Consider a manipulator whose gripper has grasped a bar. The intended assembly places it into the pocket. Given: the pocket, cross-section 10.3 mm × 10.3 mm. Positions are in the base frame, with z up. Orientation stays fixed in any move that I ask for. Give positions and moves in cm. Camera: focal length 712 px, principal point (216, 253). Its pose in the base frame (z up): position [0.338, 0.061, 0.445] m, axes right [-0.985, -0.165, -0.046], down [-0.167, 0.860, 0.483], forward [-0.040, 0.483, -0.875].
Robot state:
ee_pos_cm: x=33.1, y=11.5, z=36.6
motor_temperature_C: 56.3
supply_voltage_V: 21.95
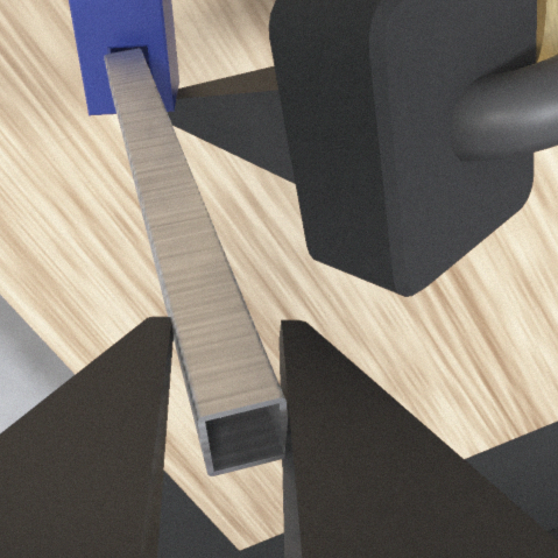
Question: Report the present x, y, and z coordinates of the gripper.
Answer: x=33.1, y=11.5, z=36.6
